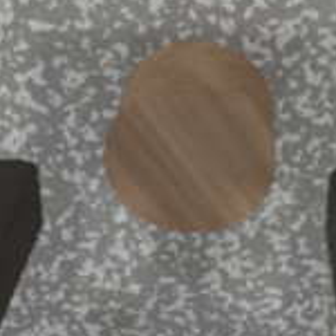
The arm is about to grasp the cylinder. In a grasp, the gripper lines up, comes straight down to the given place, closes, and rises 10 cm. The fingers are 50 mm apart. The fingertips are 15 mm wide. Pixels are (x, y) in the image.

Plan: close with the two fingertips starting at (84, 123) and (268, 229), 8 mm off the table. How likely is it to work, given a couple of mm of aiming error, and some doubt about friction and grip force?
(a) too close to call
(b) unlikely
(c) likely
a
